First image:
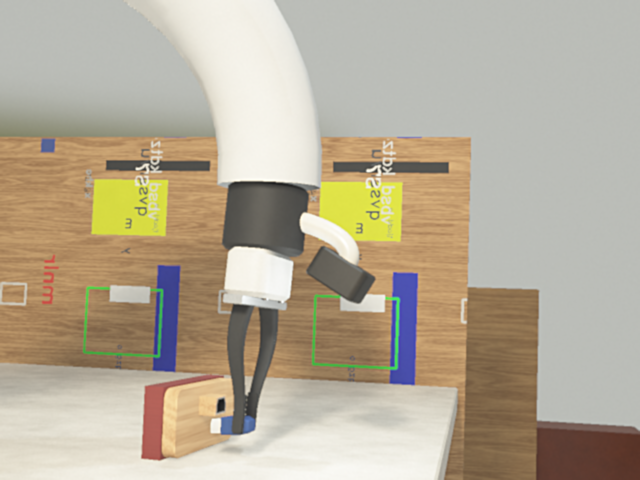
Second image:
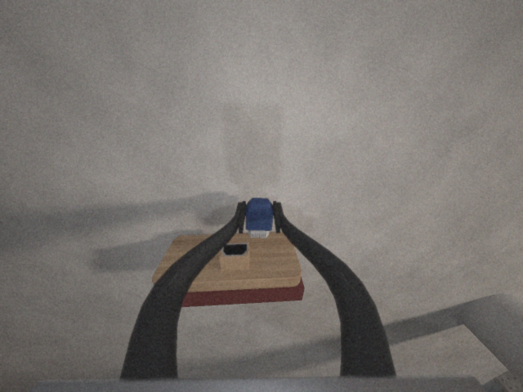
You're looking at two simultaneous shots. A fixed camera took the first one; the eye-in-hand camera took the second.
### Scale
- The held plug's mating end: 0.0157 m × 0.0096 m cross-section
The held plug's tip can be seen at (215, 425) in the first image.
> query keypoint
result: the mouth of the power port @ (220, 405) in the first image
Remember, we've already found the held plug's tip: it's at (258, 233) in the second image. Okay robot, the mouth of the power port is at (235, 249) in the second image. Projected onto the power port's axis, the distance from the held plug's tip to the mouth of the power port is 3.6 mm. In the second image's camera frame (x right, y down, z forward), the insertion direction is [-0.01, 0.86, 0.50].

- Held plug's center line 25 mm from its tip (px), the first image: (247, 425)
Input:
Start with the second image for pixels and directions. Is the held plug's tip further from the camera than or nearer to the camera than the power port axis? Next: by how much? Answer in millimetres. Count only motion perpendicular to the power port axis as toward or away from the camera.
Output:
Further, 11.3 mm
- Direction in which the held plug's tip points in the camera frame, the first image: [-0.95, 0.06, 0.32]
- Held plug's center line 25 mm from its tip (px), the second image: (259, 205)
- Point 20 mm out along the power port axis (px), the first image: (245, 407)
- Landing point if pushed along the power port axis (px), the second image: (258, 237)
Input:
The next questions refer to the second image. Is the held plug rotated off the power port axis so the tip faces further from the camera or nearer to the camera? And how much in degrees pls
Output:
Further, 4°
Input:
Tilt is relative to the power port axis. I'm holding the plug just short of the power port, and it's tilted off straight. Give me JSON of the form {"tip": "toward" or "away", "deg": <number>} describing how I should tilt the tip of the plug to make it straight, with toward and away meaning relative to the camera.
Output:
{"tip": "toward", "deg": 4}
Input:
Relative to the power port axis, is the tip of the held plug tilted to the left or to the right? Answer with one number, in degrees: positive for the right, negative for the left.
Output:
-2
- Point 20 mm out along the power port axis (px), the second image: (232, 226)
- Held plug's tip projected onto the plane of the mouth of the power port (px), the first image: (210, 424)
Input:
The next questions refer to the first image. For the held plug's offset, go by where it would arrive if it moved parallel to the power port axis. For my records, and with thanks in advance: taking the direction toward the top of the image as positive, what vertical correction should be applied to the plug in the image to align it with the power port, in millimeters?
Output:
+14.4 mm
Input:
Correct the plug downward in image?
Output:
No
